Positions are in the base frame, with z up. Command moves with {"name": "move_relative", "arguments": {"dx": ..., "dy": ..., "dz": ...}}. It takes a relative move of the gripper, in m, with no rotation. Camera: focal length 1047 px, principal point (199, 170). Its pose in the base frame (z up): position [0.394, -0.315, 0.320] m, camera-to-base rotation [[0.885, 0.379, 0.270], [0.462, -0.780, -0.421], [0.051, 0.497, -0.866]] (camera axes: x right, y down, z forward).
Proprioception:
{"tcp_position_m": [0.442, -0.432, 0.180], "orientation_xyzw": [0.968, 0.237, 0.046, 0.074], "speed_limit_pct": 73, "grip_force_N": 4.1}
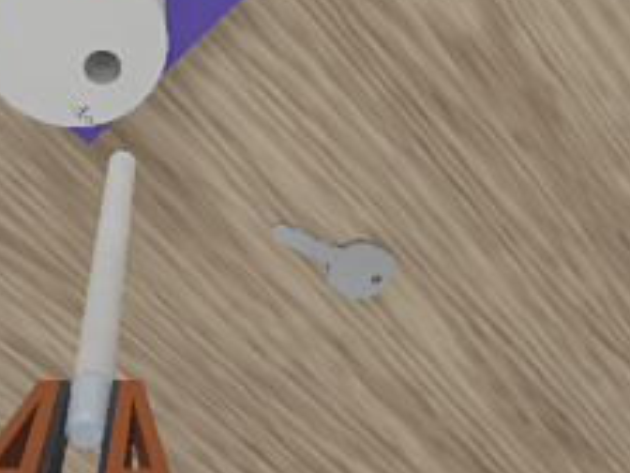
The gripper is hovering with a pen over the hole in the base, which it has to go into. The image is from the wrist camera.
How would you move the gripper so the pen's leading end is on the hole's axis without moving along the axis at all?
{"name": "move_relative", "arguments": {"dx": -0.014, "dy": 0.015, "dz": 0.000}}
